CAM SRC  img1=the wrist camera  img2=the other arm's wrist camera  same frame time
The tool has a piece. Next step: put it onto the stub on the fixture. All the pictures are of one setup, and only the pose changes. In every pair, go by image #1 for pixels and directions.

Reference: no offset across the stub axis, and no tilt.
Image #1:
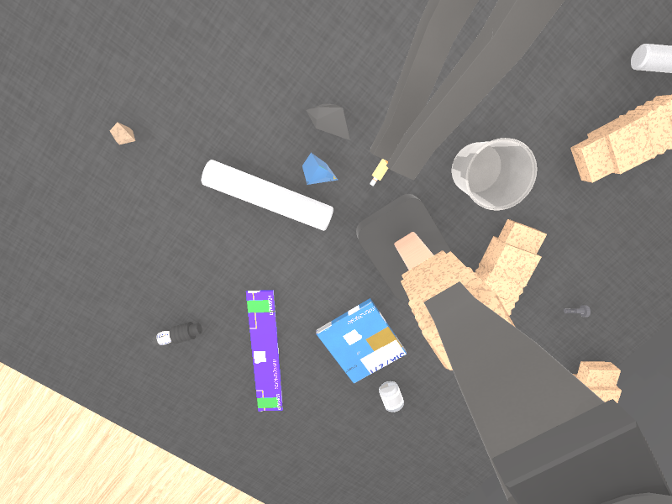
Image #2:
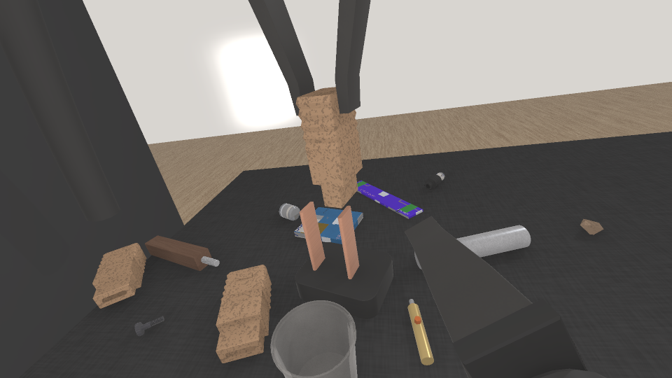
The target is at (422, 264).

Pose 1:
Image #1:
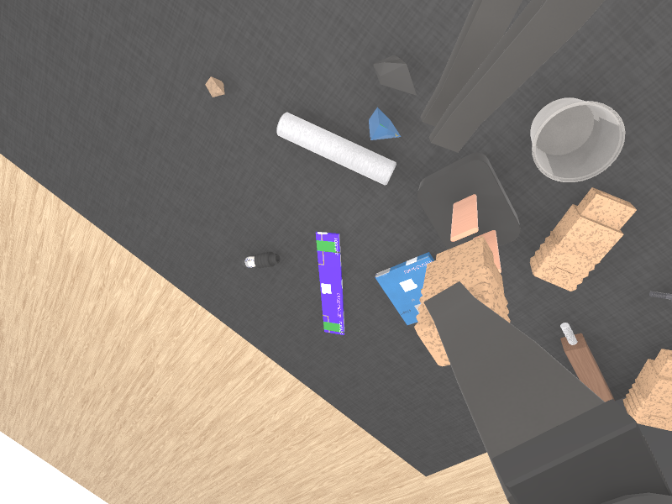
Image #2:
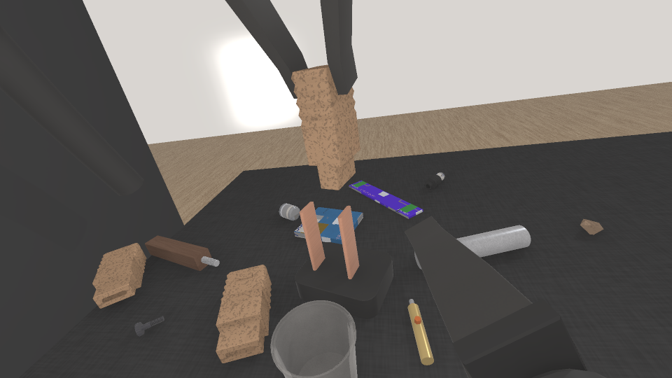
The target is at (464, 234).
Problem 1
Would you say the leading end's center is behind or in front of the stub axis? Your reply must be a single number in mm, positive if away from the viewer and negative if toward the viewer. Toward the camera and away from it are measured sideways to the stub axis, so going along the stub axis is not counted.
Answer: -0.1
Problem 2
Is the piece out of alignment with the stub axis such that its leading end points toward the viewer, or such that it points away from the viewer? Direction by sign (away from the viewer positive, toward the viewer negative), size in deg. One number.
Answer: 0
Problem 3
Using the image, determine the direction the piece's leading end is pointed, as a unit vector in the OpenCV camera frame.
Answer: [0.29, -0.48, 0.83]
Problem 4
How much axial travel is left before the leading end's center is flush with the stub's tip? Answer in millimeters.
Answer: 29.4 mm

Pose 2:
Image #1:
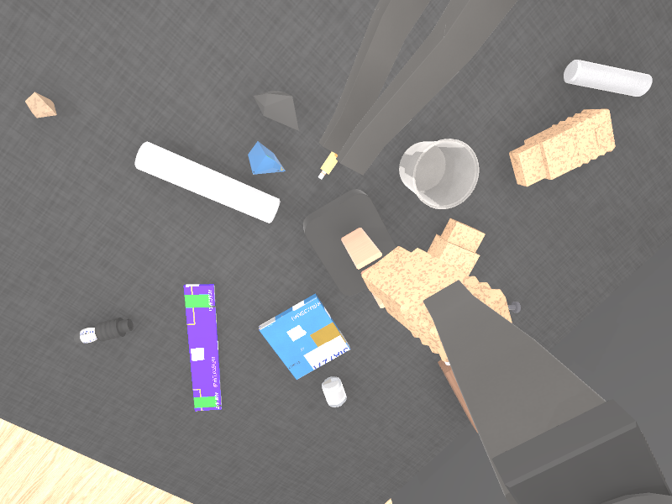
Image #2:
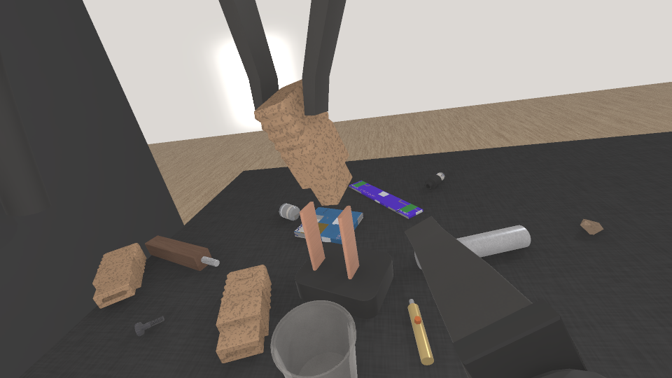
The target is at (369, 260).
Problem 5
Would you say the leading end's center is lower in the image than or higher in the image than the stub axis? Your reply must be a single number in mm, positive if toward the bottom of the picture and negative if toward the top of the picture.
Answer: -2.7
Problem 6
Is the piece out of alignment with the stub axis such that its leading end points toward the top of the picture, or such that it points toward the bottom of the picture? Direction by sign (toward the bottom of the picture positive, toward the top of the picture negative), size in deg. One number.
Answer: -3
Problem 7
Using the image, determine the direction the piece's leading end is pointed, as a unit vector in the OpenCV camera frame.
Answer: [-0.46, -0.35, 0.82]
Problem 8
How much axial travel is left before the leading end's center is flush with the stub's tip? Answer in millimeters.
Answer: 22.5 mm

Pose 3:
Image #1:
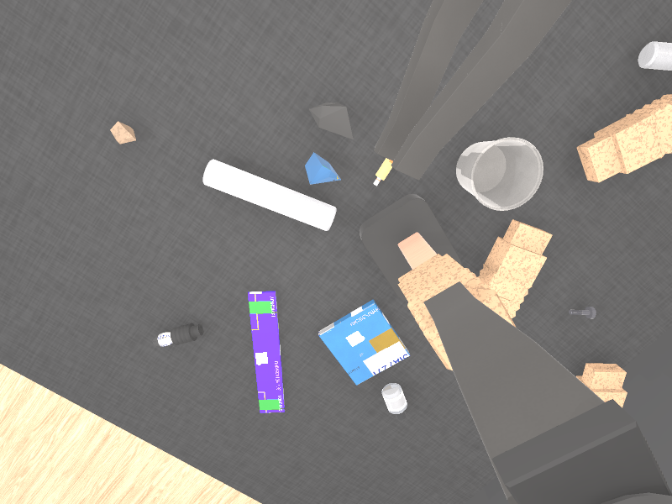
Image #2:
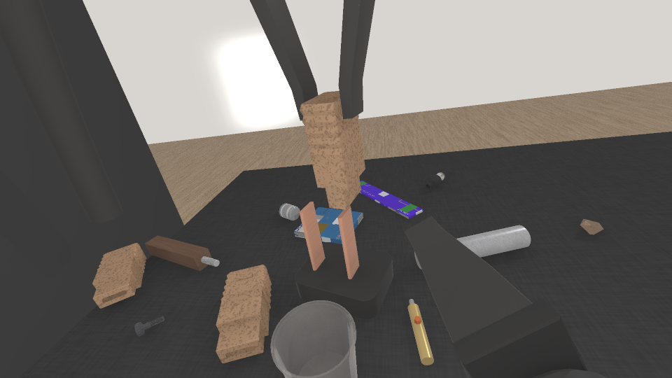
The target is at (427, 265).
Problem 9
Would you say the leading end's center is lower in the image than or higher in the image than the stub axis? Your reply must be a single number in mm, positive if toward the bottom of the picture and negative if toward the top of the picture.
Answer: 3.1
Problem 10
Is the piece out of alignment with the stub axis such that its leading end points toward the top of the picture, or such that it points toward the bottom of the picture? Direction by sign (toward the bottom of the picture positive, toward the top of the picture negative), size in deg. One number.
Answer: 2
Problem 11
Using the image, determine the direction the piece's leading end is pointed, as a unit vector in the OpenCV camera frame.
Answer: [-0.06, -0.28, 0.96]
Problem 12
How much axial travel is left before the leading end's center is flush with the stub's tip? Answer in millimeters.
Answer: 9.5 mm

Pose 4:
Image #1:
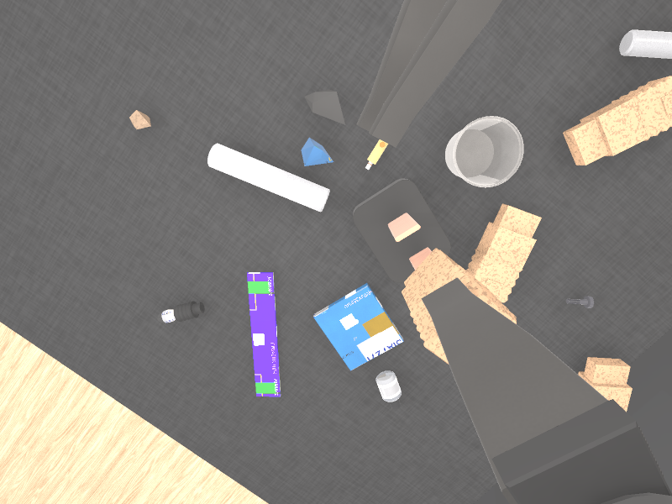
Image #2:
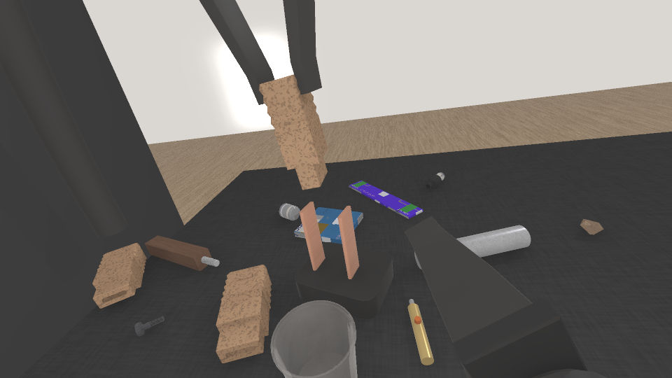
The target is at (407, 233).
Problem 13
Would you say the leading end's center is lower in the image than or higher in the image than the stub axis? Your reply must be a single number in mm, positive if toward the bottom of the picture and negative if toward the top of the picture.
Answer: 22.0
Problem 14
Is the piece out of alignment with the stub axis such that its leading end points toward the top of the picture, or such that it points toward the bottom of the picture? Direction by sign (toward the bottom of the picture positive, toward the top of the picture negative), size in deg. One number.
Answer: -5
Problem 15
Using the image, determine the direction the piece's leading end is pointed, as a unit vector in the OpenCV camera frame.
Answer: [-0.03, -0.31, 0.95]
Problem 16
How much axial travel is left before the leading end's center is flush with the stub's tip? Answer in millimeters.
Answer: 26.3 mm
